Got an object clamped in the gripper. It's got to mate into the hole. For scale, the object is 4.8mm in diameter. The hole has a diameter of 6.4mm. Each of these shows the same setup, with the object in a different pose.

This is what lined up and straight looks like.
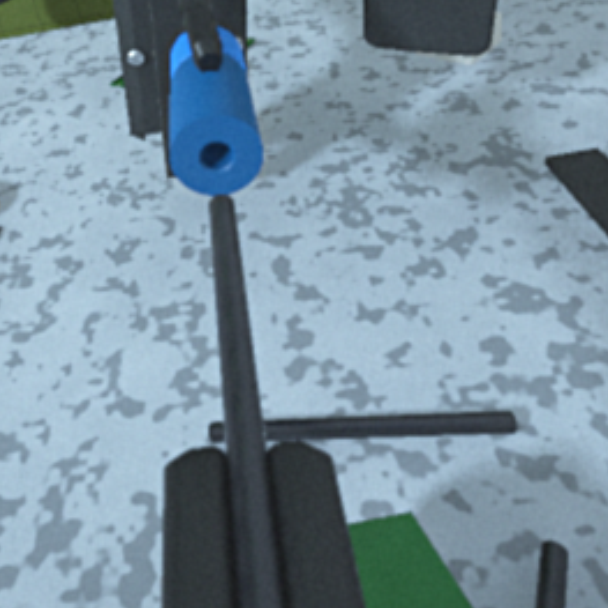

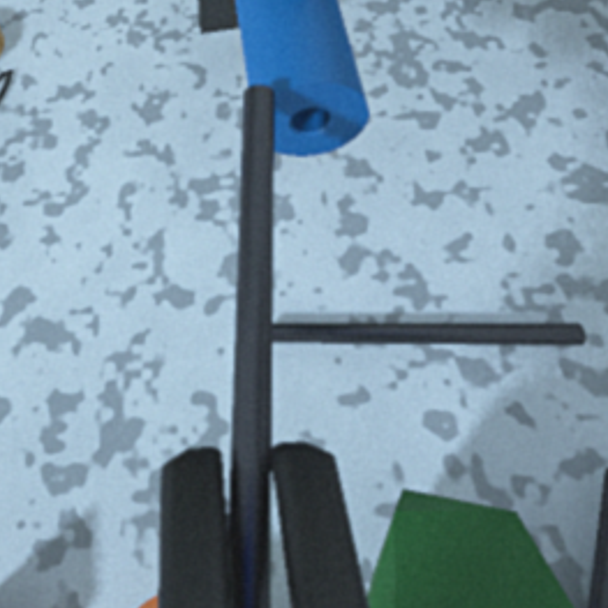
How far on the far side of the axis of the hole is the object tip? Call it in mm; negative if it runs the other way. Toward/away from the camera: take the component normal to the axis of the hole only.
-10.3
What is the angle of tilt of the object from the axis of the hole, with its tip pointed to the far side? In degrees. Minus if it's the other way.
-7.7
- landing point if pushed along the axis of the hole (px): [258, 88]
